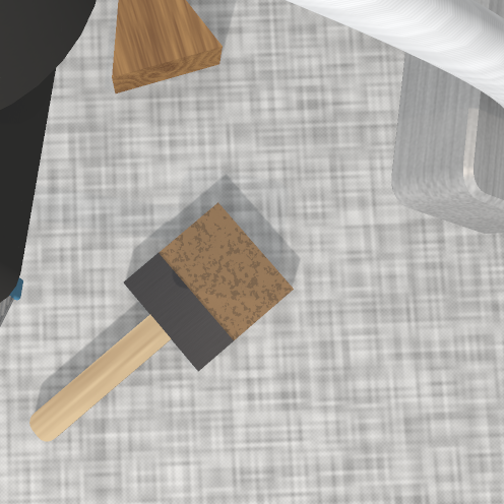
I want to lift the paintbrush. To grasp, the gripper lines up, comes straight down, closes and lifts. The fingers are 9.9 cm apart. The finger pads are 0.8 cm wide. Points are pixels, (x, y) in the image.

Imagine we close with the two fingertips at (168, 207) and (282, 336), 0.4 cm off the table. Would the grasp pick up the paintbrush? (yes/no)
yes
